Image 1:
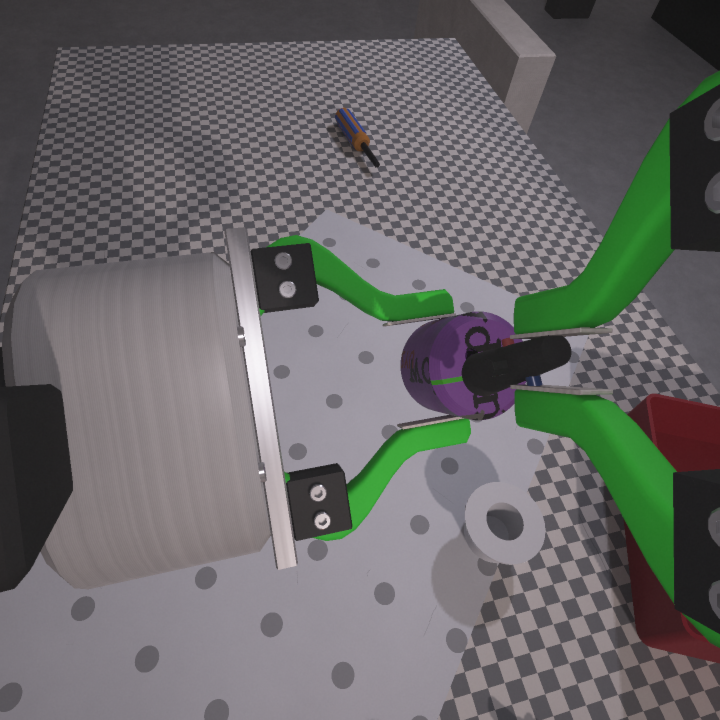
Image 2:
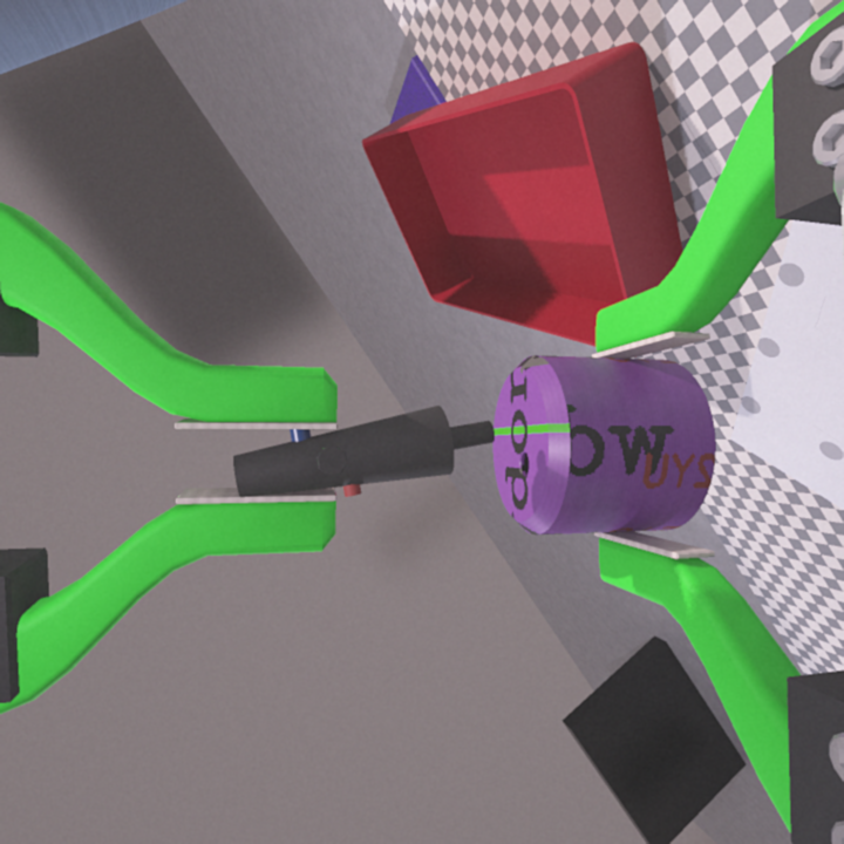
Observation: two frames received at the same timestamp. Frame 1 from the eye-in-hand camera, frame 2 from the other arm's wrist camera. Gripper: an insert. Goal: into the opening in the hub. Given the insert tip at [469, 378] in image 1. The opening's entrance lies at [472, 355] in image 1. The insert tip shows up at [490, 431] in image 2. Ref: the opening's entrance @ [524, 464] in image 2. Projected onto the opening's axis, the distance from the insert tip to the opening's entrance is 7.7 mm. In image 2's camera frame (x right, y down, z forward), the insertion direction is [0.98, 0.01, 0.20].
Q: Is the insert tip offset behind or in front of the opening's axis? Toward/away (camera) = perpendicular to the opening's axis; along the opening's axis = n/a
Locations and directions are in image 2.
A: in front
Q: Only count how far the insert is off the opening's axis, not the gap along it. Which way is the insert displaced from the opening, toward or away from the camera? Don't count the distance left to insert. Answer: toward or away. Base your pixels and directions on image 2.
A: toward
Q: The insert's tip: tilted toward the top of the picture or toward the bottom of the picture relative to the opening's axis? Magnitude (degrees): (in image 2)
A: 10° up
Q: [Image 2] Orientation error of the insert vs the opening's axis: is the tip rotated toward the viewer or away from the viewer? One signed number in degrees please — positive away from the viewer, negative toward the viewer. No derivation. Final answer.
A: 0
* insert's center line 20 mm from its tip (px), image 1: [507, 366]
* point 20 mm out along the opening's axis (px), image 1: [511, 354]
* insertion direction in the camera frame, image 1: [-0.24, 0.01, 0.97]
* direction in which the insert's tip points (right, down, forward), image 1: [-0.20, 0.17, 0.96]
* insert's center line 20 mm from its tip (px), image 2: [364, 454]
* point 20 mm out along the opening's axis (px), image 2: [406, 465]
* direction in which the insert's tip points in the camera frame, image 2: [0.96, -0.16, 0.21]
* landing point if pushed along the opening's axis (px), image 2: [537, 431]
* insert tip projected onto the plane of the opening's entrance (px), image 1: [456, 377]
